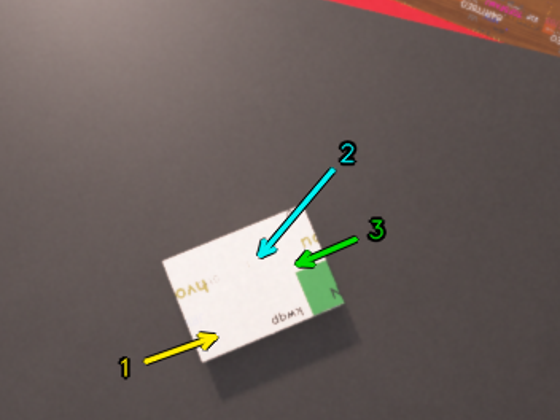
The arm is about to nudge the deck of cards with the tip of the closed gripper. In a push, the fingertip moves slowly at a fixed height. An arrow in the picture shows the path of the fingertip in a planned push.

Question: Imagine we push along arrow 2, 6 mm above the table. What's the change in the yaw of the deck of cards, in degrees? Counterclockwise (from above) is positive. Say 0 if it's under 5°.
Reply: 7
